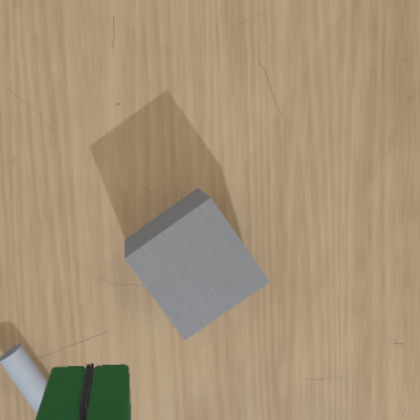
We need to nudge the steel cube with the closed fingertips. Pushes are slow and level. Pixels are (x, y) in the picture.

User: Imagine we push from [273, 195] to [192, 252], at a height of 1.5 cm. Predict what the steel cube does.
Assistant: It slides along with almost no turn.
